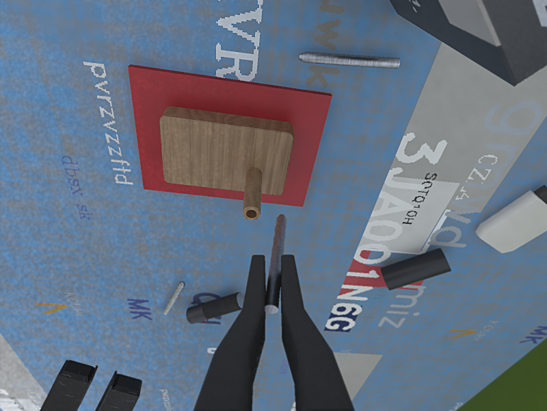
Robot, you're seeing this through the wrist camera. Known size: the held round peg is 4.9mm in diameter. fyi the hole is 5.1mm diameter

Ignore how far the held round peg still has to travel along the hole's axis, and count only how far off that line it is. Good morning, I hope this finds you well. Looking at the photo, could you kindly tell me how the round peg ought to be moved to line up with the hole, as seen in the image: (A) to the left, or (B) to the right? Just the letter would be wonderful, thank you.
A
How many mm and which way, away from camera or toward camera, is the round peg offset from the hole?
5.5 mm toward the camera.
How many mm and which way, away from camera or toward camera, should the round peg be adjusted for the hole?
5.5 mm away from the camera.
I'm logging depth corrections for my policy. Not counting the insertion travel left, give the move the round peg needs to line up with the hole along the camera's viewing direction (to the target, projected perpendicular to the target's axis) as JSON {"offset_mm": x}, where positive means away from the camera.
{"offset_mm": 5.5}
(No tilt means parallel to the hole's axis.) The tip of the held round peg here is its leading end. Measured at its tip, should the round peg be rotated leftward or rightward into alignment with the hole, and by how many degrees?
Leftward, 6°
